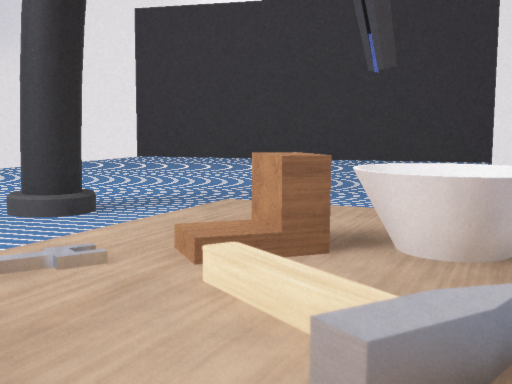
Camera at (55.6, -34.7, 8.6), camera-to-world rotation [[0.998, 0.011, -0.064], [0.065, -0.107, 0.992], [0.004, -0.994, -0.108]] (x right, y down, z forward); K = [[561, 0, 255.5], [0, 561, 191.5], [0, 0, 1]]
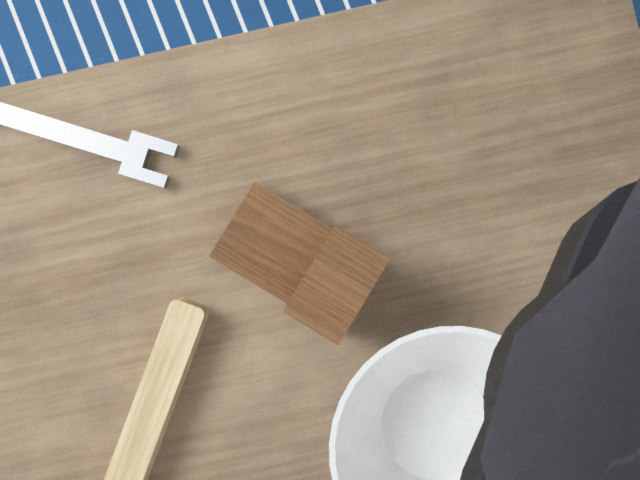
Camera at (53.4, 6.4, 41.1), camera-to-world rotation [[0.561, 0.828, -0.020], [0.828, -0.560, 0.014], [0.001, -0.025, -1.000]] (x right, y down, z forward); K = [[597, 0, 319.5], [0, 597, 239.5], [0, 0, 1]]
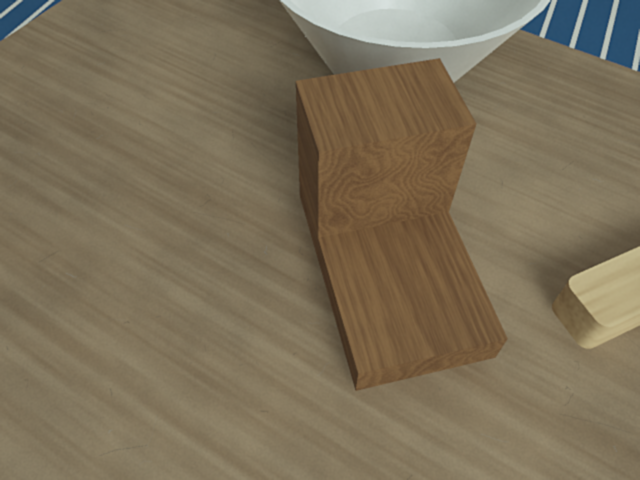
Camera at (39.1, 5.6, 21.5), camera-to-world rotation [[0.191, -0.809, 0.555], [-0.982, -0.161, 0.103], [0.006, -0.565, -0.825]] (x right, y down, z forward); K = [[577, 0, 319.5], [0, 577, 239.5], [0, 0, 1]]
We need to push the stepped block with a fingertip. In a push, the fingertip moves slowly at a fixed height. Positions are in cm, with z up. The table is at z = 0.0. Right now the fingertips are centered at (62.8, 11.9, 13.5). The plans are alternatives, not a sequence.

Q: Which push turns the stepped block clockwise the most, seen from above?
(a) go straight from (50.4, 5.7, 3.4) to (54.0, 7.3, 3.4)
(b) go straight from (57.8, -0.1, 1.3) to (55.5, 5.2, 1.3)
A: (a)
